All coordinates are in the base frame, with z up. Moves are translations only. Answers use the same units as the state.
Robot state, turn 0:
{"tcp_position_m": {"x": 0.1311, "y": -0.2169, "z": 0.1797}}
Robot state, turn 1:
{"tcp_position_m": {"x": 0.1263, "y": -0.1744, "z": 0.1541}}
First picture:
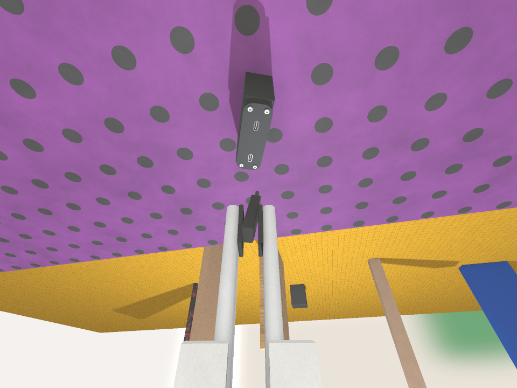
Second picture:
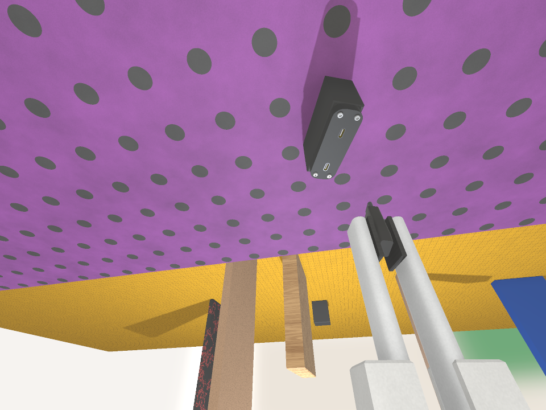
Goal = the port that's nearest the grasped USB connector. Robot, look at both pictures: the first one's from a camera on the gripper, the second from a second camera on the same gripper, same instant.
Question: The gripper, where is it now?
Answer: {"x": 0.1263, "y": -0.1744, "z": 0.1541}
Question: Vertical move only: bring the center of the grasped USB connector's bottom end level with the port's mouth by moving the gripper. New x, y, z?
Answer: {"x": 0.1263, "y": -0.1744, "z": 0.0731}
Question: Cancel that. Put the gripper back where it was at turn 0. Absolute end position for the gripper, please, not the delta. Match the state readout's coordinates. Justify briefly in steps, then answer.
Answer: Now at {"x": 0.1263, "y": -0.1744, "z": 0.1541}
Move by {"x": 0.0048, "y": -0.0425, "z": 0.0256}
x: 0.1263 + 0.0048 = 0.1311
y: -0.1744 - 0.0425 = -0.2169
z: 0.1541 + 0.0256 = 0.1797
So: {"x": 0.1311, "y": -0.2169, "z": 0.1797}
